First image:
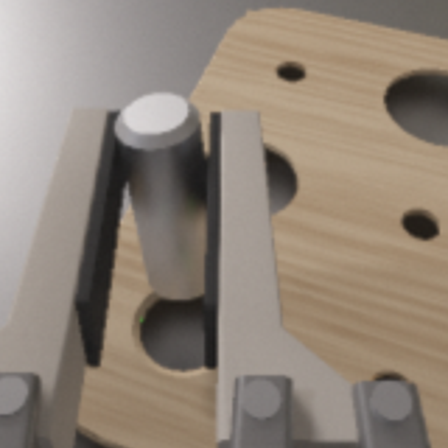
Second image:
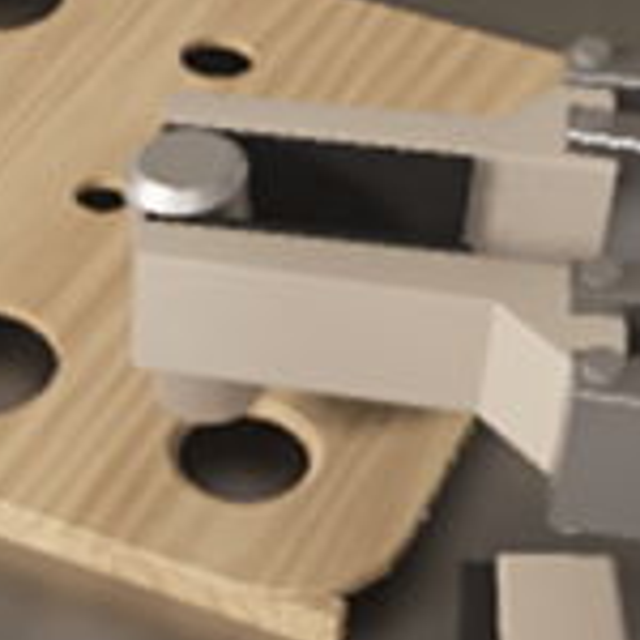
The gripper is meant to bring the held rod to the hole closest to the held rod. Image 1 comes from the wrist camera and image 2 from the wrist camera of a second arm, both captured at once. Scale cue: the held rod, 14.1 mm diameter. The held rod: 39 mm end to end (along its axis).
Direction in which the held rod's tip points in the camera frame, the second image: [0.03, 0.70, 0.71]
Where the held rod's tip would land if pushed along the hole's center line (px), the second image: (208, 445)
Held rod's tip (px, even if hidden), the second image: (211, 390)
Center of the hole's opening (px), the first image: (184, 326)
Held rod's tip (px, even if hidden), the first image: (185, 275)
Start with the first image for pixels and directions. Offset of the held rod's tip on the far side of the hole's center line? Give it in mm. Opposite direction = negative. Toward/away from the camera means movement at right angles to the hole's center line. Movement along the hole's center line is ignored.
5
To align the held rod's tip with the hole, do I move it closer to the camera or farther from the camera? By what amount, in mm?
Closer, 5 mm
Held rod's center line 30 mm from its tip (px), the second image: (190, 215)
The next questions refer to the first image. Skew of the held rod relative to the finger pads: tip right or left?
Right
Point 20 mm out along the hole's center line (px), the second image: (252, 330)
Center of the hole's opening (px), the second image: (245, 450)
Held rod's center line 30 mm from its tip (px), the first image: (163, 153)
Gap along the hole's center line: 9 mm
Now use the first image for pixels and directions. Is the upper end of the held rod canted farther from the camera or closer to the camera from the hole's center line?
Farther
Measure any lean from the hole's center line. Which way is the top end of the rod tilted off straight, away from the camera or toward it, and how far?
Away from the camera, 7 degrees
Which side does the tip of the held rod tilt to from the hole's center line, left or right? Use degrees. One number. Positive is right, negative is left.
6
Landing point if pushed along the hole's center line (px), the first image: (186, 304)
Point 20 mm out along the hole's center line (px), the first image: (181, 262)
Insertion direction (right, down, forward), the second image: [-0.08, 0.77, 0.63]
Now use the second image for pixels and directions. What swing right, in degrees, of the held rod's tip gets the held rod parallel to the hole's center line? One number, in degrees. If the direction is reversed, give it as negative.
-6
